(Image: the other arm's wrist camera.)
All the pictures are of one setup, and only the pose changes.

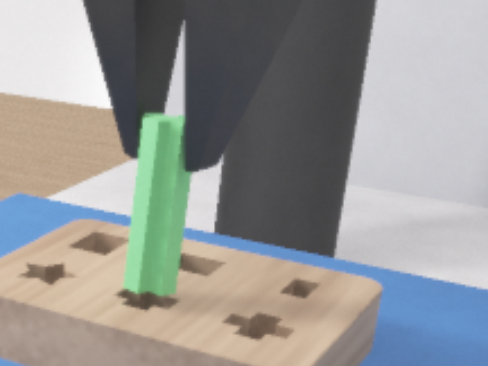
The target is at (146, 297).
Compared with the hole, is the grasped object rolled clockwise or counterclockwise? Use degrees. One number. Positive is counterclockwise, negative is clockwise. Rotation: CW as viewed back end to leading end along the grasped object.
-20.4
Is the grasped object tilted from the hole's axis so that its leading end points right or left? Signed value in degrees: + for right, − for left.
-2.0
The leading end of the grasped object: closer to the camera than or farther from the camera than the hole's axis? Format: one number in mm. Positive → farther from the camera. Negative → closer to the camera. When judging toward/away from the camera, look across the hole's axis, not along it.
-1.9
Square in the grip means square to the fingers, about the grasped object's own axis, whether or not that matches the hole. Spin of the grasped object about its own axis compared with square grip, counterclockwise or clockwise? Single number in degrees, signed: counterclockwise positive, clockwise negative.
-9.1
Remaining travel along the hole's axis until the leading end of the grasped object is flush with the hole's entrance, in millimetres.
3.7 mm

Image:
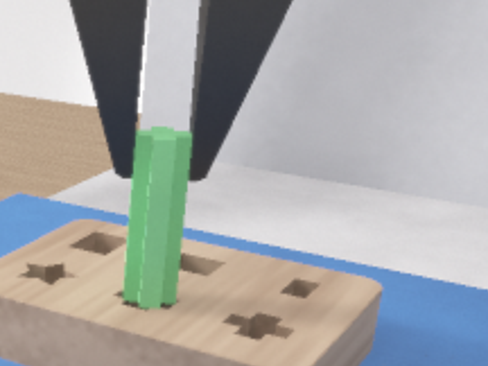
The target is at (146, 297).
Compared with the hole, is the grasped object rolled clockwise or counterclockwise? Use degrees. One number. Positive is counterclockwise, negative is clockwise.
27.5
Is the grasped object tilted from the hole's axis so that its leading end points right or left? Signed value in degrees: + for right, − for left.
0.0
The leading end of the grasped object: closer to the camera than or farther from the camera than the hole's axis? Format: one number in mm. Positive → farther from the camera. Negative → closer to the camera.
-2.0
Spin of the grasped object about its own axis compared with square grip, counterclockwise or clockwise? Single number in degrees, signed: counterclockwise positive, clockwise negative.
0.0
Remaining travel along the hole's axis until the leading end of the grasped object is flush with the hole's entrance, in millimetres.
0.7 mm

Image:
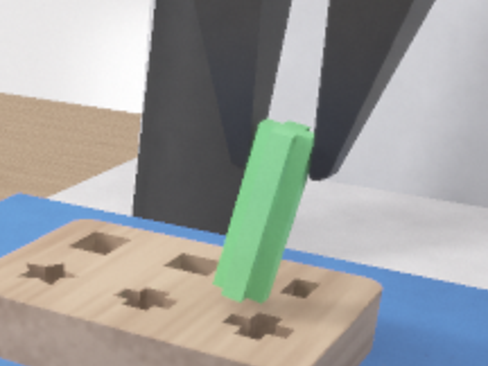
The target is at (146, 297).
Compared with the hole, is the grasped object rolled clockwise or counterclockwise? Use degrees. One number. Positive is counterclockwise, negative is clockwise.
0.5
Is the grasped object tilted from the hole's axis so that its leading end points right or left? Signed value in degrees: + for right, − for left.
-8.7
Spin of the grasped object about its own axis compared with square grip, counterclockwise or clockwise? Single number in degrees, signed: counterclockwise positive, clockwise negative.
0.0
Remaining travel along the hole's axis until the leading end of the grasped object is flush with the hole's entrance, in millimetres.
4.0 mm

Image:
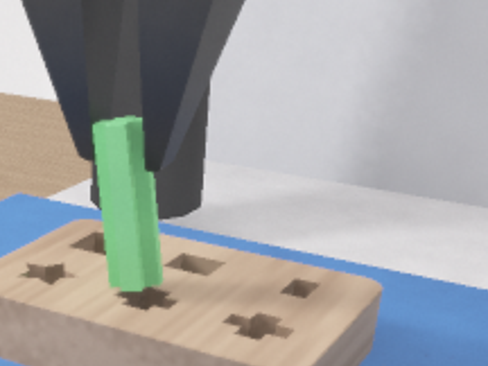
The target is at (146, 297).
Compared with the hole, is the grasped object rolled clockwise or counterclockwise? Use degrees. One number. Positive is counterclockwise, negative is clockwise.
15.0
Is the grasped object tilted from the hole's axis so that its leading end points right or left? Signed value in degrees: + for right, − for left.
9.8
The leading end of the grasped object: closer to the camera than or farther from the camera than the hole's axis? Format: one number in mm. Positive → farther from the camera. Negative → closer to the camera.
5.5
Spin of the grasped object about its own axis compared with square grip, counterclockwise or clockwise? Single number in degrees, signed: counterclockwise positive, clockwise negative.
15.0
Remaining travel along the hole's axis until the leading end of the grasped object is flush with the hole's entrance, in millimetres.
1.4 mm

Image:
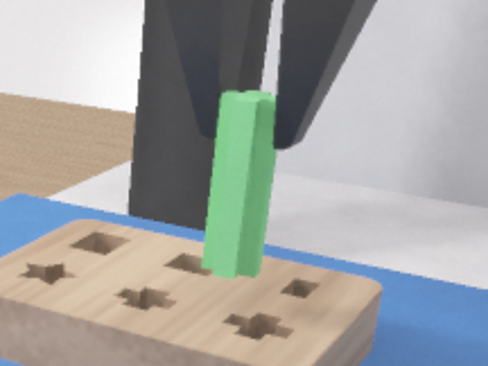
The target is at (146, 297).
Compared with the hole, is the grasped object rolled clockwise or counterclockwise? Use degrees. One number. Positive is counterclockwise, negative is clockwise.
5.8
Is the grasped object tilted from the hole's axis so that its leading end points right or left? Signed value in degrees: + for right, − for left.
-0.3
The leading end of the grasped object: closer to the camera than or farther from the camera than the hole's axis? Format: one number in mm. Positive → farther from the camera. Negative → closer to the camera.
-3.1
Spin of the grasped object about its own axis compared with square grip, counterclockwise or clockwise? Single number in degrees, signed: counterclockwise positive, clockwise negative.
5.8
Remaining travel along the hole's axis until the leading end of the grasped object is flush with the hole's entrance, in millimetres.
10.8 mm

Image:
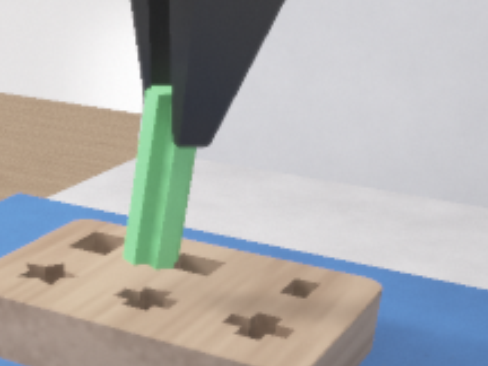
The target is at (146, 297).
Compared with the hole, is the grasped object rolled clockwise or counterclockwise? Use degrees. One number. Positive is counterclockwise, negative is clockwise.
-32.3
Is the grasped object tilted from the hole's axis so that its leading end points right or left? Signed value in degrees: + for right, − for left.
-3.3
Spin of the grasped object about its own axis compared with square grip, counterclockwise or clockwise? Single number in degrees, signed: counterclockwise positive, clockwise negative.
12.1
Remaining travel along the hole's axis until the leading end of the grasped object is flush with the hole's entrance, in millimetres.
10.4 mm

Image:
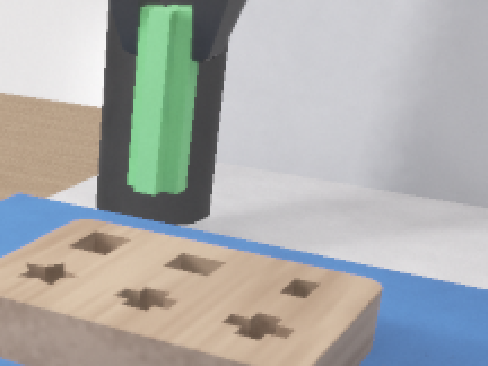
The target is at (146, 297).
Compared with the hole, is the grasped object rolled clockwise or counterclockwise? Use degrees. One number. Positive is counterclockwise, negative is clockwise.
0.0
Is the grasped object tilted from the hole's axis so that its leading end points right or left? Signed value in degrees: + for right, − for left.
0.0
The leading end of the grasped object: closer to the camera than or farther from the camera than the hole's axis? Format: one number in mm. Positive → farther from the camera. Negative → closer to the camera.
0.0
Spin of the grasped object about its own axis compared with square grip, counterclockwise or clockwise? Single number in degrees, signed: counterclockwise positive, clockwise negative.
0.0
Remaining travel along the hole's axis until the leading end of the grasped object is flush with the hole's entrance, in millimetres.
29.3 mm
